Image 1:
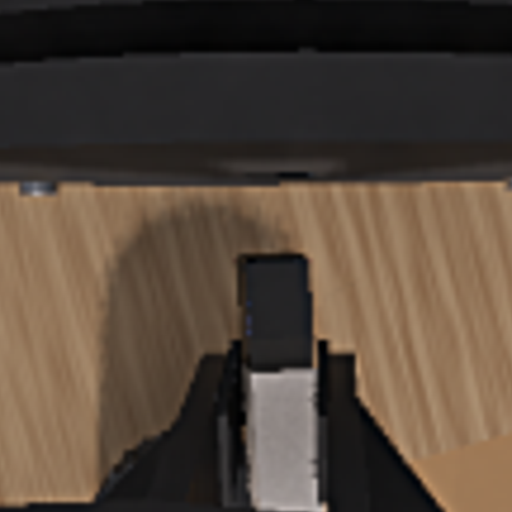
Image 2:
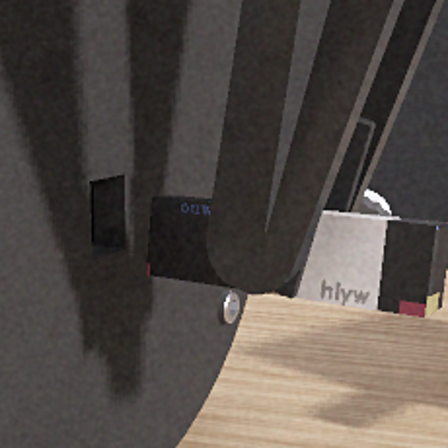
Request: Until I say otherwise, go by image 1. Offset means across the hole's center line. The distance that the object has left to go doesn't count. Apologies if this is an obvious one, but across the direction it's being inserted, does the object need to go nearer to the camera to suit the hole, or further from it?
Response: nearer
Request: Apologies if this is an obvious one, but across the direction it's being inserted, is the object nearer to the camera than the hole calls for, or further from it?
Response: further
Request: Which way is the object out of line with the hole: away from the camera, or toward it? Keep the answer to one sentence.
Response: It is out of line away from the camera.
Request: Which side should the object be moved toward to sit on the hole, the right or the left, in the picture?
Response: right
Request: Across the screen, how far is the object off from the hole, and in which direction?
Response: 1.0 mm to the left
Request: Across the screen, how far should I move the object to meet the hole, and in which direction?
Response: 1.0 mm to the right
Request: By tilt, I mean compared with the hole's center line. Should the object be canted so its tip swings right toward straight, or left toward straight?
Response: Right
